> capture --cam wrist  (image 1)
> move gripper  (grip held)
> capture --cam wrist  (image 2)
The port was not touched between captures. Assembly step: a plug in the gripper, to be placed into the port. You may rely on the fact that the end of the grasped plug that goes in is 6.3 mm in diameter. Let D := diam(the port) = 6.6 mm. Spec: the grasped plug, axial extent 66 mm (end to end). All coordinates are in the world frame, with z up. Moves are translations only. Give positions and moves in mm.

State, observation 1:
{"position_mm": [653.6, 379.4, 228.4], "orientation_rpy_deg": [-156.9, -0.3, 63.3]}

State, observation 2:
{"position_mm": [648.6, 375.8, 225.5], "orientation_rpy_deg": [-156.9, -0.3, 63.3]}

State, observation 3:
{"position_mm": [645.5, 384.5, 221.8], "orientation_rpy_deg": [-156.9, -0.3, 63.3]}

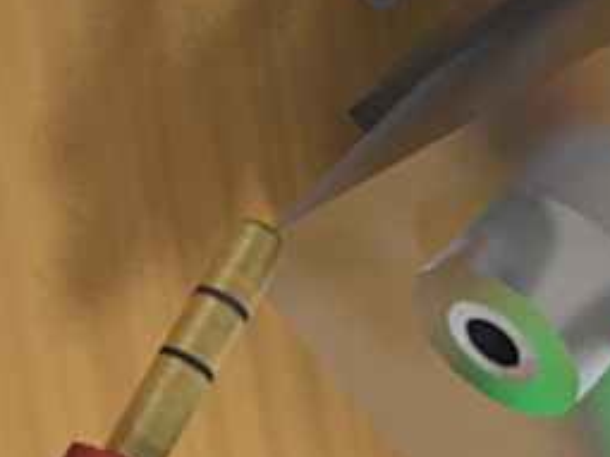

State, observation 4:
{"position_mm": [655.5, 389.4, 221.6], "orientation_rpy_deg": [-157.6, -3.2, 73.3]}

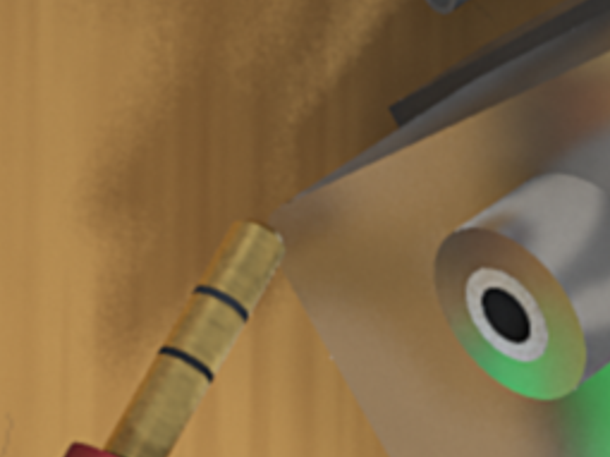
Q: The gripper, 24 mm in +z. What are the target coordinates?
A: [655.5, 389.4, 245.6]
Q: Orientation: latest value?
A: [-157.6, -3.2, 73.3]
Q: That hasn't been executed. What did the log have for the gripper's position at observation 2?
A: [648.6, 375.8, 225.5]
